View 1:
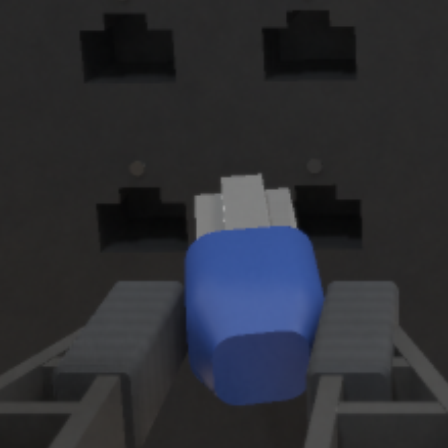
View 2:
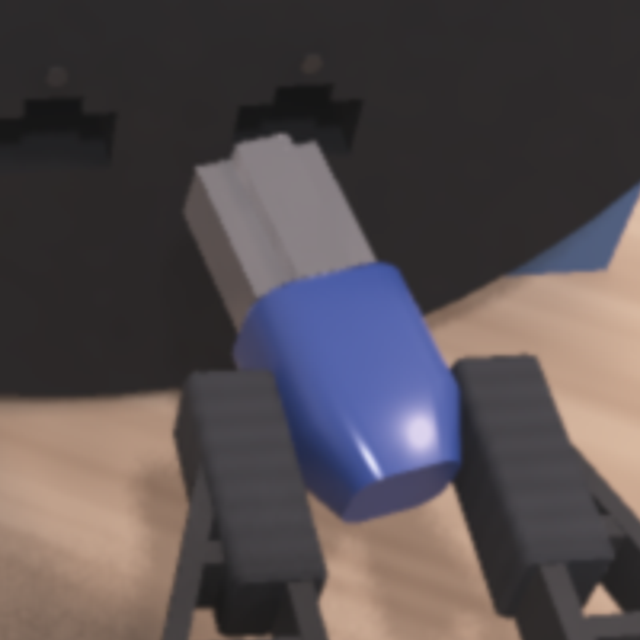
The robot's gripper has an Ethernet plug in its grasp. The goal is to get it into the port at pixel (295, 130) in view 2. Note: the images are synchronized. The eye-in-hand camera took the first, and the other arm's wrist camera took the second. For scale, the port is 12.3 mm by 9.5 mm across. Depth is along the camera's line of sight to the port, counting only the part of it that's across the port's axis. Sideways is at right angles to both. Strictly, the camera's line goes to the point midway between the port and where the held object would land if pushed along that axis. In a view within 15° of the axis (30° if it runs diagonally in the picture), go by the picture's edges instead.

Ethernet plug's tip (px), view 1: (243, 214)
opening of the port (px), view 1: (317, 225)
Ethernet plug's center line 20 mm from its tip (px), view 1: (253, 296)
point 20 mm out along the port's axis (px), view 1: (300, 280)
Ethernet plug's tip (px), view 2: (247, 175)
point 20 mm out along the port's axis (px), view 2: (343, 282)
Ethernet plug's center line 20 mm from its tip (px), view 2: (335, 357)
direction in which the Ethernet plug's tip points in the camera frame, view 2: [-0.30, -0.84, 0.45]
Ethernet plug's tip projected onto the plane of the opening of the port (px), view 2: (223, 90)
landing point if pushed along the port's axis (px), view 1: (257, 186)

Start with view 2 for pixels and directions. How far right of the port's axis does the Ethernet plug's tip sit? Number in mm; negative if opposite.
-5.4

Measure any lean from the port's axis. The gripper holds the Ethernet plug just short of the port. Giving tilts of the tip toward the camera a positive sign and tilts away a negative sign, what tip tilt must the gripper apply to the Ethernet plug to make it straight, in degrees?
-13°

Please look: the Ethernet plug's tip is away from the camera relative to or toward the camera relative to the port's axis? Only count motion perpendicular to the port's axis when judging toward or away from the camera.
toward

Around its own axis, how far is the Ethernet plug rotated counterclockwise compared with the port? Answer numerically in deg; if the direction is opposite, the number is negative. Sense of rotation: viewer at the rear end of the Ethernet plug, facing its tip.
-1

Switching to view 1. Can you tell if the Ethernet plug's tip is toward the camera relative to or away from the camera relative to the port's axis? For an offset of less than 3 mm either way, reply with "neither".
neither

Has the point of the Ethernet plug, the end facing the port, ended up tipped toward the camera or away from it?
Toward the camera

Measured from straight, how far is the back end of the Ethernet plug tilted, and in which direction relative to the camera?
4°, away from the camera
